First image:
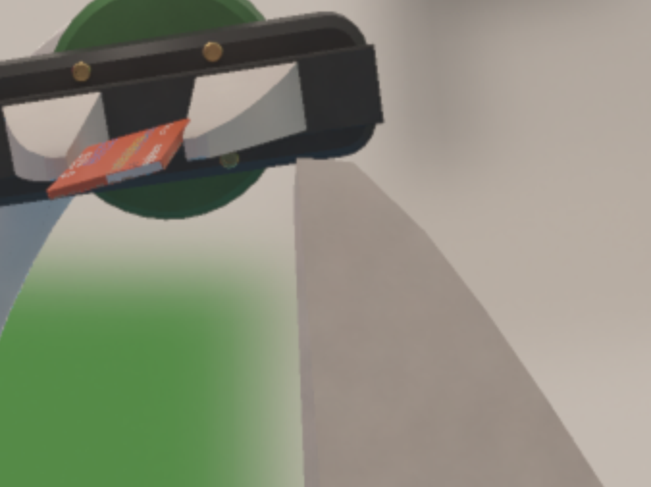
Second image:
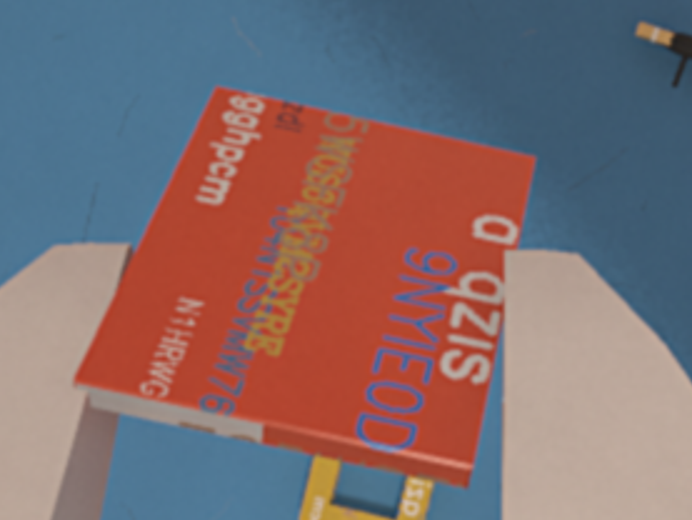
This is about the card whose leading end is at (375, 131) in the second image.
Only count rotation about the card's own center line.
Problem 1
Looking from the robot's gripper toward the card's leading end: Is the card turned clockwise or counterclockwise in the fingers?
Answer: Clockwise
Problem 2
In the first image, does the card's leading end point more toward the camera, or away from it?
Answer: Toward
